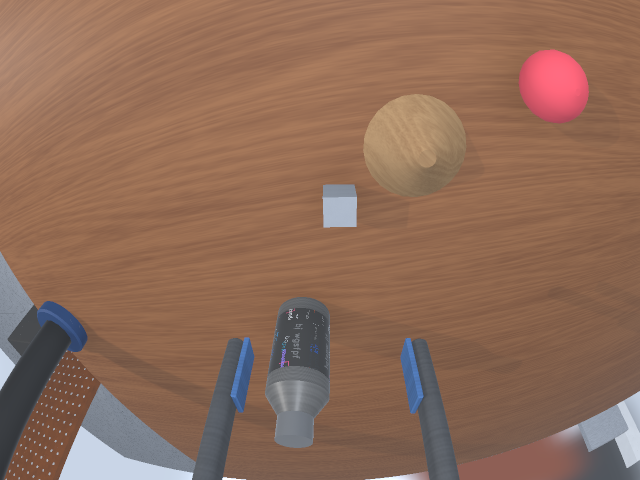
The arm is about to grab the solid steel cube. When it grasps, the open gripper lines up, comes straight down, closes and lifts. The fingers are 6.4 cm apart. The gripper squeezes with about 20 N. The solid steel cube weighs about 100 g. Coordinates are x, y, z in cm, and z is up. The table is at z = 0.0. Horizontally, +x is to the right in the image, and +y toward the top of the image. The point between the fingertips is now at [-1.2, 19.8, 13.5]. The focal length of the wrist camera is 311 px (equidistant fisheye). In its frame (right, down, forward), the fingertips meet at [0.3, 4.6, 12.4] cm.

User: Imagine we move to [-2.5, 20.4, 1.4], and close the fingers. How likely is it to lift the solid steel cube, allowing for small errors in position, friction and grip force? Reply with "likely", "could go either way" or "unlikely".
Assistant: could go either way

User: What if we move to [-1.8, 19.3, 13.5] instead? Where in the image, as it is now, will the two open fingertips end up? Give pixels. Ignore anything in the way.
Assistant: [240, 352] and [387, 354]

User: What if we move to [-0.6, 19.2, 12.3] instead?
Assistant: [271, 334] and [409, 333]

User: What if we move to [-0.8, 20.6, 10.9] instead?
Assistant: [267, 292] and [403, 292]

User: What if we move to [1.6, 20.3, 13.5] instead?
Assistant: [317, 341] and [465, 335]

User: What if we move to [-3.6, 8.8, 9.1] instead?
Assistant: [253, 386] and [334, 389]

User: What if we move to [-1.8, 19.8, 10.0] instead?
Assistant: [252, 291] and [378, 292]

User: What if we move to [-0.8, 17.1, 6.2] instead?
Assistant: [284, 285] and [381, 285]

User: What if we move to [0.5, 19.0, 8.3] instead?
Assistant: [300, 284] and [412, 283]
